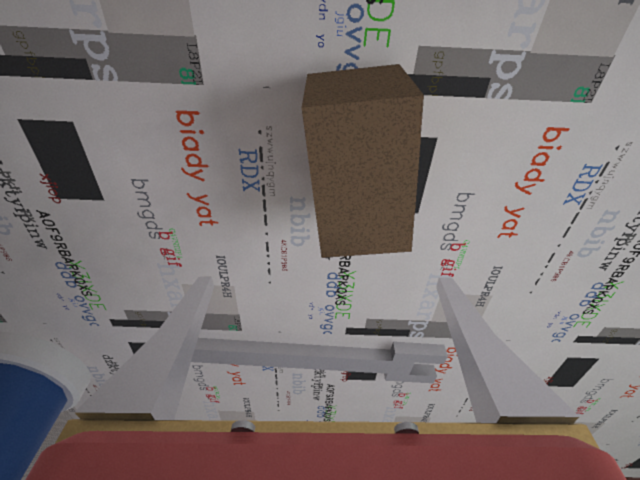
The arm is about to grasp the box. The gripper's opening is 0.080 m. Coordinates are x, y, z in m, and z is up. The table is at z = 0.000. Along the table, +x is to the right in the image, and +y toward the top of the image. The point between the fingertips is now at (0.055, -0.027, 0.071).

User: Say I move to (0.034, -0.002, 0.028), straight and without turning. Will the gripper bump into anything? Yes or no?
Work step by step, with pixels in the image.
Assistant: Path of the gripper's tip: (324, 281) to (274, 162)
Height above the table: 0.071 m to 0.028 m
After 0.032 m, a finger hits the box at (406, 202).
Answer: Yes

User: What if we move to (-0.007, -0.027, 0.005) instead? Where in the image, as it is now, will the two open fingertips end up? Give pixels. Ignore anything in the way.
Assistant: (123, 188) and (280, 188)

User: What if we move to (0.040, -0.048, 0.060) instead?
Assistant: (192, 297) and (382, 298)
